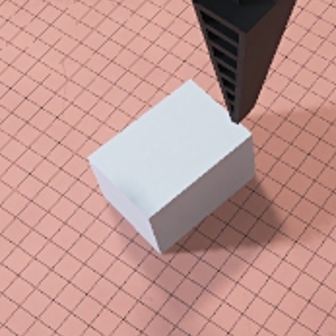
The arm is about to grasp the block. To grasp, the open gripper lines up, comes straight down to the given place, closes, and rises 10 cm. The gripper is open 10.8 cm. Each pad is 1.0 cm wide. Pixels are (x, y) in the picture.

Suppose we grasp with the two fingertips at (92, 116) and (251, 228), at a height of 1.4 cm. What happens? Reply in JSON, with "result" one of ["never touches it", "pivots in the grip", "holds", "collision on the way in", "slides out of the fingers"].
{"result": "holds"}
